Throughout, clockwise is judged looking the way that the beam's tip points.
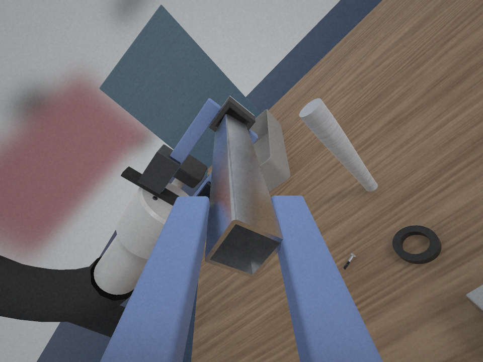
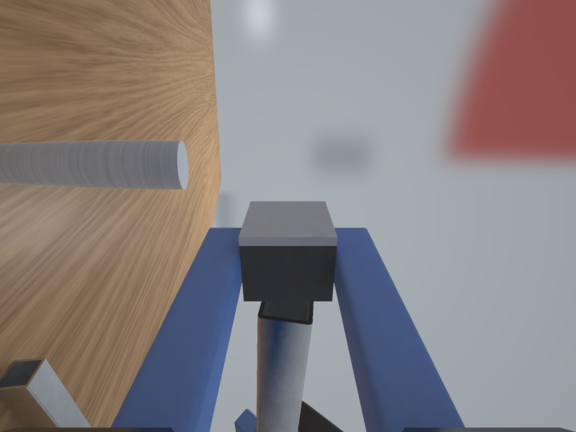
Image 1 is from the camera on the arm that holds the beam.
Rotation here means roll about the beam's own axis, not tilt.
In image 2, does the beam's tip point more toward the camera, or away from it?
toward

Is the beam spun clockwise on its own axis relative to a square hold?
yes
